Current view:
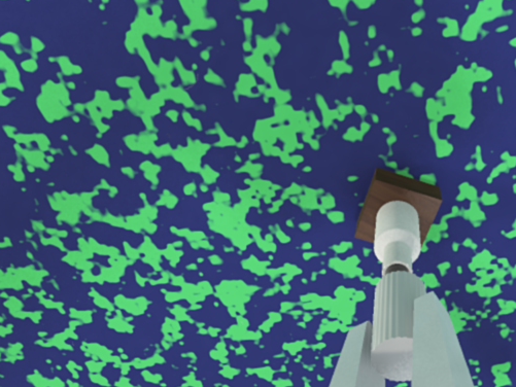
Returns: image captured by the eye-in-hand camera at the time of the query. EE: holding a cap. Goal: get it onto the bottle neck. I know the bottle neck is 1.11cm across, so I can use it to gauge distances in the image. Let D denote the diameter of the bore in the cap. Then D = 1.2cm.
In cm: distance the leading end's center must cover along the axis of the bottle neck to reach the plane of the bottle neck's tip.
1.0 cm
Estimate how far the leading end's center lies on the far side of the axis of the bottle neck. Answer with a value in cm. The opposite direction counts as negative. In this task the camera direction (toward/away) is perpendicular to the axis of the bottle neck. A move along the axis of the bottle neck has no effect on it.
0.1
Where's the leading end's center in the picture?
[400, 291]
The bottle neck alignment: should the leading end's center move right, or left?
Left
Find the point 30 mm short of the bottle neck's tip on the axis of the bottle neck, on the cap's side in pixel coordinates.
[397, 332]
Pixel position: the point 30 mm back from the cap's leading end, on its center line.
[401, 357]
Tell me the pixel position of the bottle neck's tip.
[397, 273]
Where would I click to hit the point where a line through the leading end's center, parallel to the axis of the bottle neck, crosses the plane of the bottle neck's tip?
[400, 274]
